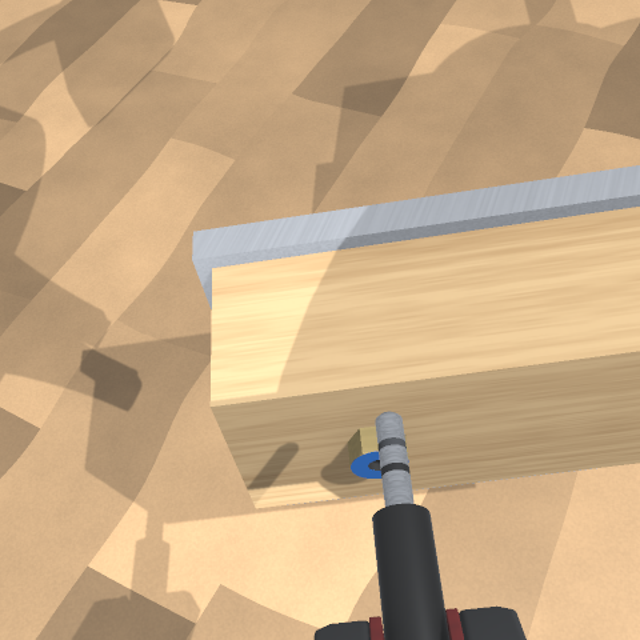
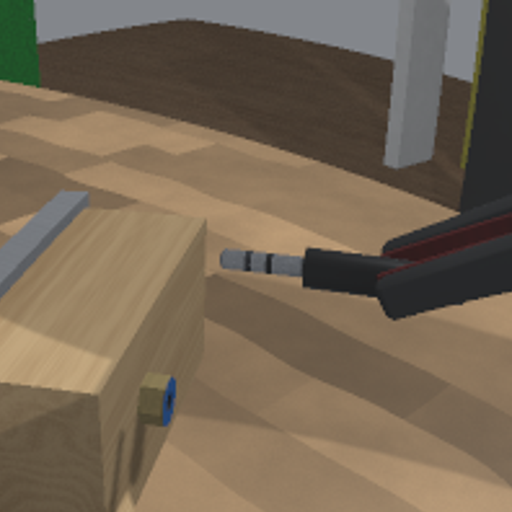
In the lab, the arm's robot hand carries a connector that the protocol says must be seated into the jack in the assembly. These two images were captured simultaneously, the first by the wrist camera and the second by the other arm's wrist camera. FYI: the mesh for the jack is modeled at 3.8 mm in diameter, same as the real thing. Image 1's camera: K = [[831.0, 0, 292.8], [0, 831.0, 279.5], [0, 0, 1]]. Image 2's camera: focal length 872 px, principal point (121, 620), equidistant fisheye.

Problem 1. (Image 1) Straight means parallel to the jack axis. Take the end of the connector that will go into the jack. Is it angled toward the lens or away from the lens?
Away from the lens
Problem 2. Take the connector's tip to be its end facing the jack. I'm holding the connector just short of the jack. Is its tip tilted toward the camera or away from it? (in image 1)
Away from the camera.
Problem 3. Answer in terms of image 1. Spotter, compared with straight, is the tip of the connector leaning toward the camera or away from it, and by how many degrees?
Away from the camera, 2°
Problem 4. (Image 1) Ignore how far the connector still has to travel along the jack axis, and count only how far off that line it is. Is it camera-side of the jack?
Yes.
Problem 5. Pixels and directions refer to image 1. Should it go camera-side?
No.
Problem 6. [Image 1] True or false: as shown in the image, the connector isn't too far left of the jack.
True
